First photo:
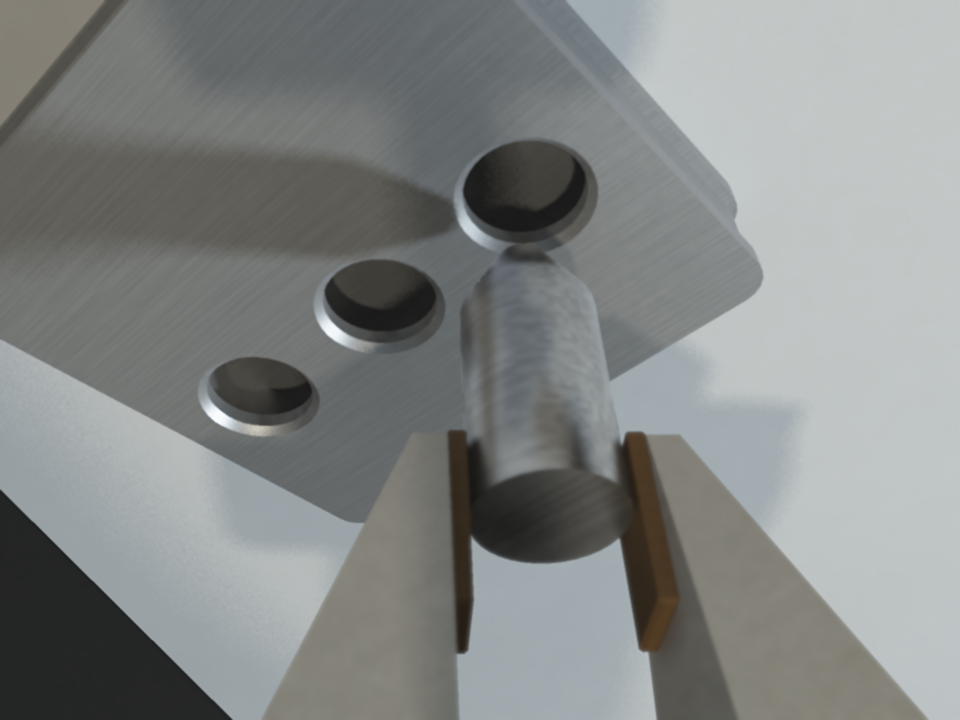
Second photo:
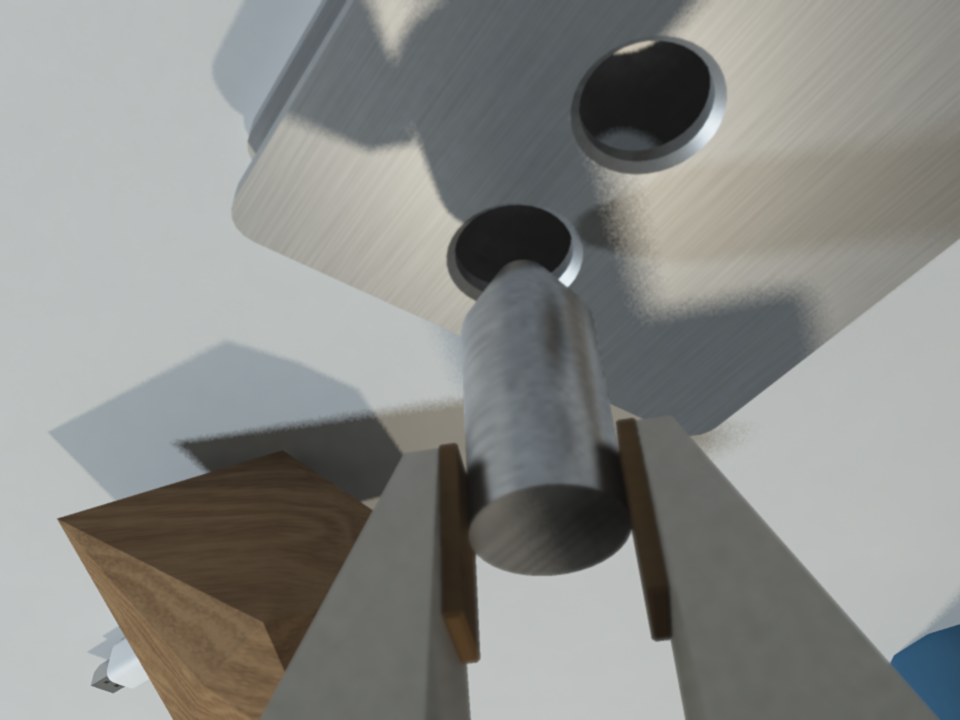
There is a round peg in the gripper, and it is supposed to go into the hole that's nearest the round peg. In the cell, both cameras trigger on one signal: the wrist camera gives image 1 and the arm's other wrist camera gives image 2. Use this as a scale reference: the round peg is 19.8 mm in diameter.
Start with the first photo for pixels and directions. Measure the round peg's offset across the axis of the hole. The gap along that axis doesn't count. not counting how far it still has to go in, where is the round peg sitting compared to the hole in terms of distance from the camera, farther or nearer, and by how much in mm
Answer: farther, 4 mm
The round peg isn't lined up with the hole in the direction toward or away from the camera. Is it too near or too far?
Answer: Too far
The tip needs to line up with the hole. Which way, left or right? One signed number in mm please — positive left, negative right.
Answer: -2
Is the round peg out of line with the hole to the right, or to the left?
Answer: left
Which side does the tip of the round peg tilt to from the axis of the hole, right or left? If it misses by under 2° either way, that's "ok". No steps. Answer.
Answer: ok
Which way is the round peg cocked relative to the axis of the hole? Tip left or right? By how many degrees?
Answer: 0°
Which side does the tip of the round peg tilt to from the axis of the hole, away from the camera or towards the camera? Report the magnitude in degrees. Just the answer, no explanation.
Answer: 0°
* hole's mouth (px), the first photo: (525, 199)
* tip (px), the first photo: (521, 264)
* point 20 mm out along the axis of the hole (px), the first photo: (536, 283)
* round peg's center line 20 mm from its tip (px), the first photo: (532, 357)
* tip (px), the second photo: (522, 279)
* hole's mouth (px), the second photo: (514, 258)
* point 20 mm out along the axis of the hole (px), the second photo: (523, 342)
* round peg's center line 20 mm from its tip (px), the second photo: (532, 372)
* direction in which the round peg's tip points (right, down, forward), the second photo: [-0.04, -0.71, 0.70]
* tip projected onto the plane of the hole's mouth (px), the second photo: (517, 237)
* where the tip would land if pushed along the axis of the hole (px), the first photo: (516, 221)
